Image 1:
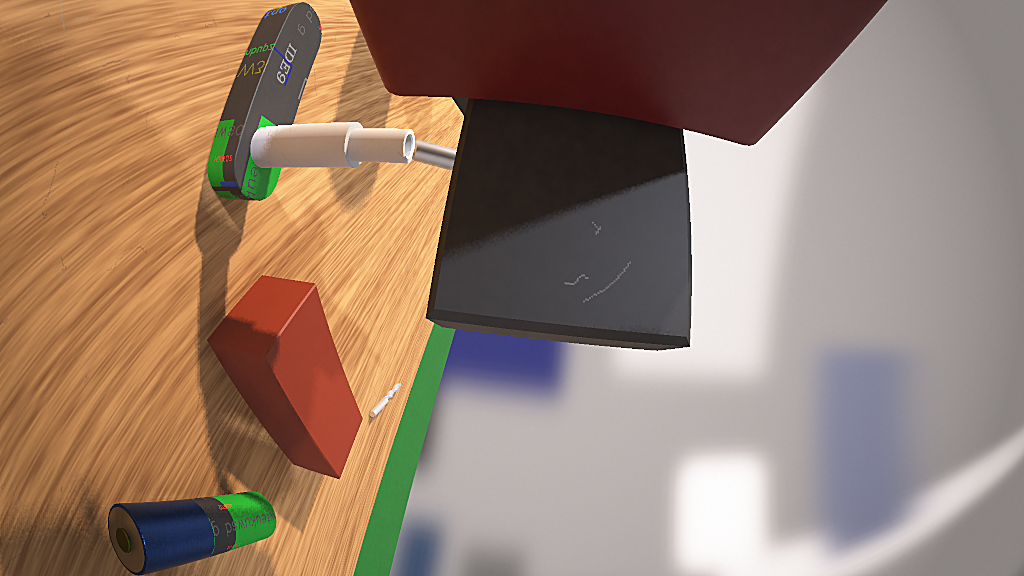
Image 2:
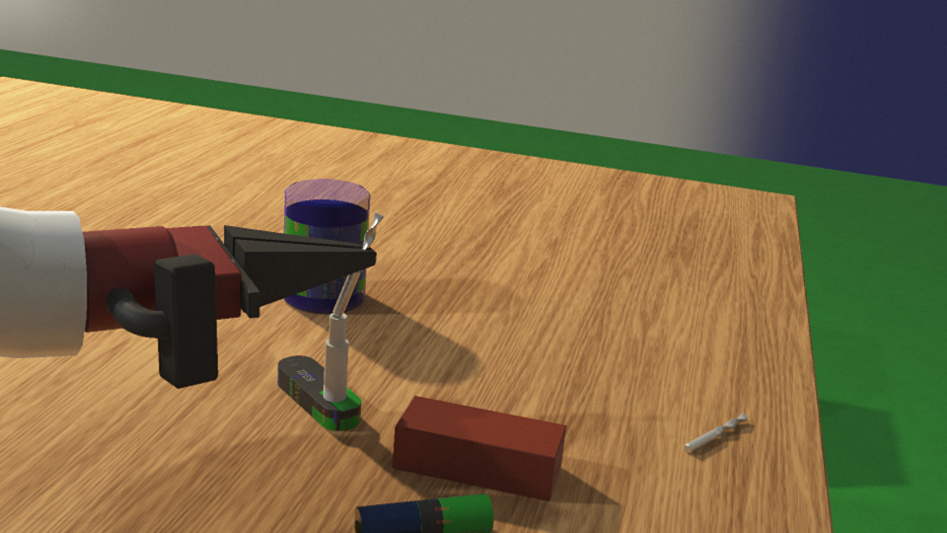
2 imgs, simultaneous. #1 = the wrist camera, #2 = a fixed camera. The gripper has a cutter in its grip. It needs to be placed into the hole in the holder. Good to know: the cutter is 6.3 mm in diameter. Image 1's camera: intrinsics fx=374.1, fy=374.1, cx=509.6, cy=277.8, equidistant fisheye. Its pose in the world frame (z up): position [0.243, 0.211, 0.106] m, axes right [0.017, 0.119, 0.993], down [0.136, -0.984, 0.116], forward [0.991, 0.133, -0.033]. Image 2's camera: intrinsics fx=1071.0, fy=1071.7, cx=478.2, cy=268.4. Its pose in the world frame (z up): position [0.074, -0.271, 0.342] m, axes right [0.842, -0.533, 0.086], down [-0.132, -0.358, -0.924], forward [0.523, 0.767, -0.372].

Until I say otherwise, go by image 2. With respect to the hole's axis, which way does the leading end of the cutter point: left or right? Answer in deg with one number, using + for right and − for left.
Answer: -19
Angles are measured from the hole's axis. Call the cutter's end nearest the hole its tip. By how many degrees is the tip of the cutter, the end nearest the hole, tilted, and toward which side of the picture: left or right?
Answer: 19° to the left
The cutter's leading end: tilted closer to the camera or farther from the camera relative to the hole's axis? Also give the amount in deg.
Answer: 6 degrees closer
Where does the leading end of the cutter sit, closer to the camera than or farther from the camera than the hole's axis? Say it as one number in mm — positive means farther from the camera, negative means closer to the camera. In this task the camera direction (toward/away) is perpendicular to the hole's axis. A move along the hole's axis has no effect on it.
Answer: -2.3
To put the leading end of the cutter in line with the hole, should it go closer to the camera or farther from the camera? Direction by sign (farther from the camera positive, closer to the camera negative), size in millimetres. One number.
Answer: +2.3
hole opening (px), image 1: (409, 146)
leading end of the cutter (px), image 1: (414, 149)
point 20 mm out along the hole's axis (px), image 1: (477, 150)
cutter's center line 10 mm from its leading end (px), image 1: (447, 158)
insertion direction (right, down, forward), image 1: [-0.99, -0.12, 0.03]
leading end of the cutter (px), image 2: (337, 314)
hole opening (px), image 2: (338, 316)
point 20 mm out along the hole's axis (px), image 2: (339, 285)
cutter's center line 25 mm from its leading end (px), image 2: (353, 276)
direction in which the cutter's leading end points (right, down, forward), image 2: [-0.40, 0.89, 0.21]
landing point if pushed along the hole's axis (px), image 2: (337, 317)
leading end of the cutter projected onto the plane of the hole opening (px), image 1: (406, 149)
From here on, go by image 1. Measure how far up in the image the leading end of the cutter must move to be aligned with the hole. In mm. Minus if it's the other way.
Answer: +1.0
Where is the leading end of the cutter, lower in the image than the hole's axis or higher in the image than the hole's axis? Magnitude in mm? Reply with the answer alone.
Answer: 1.0 mm lower
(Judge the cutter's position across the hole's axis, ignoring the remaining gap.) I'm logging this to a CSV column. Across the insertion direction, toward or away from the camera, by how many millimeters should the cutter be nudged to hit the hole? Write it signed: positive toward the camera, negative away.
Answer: -2.2
